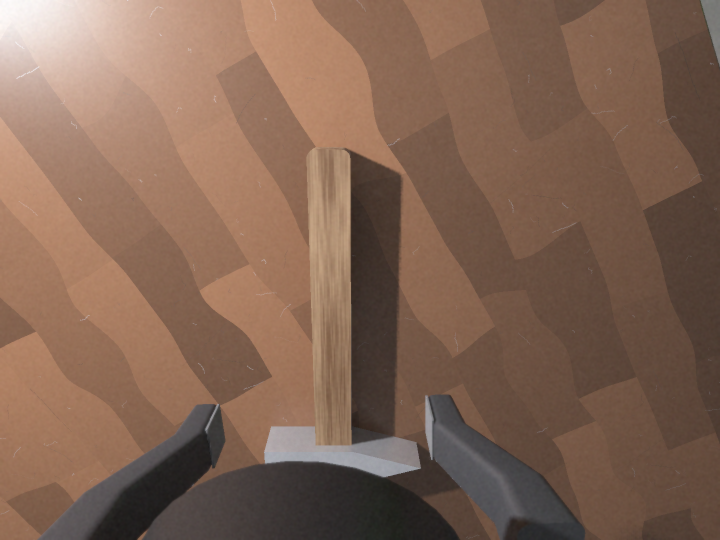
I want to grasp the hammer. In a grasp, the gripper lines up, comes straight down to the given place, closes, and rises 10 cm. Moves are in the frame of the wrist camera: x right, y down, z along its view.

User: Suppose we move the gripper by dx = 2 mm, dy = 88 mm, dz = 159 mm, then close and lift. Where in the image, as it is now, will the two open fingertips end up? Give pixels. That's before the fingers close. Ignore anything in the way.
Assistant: [289, 472] and [398, 468]

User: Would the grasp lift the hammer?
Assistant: No.
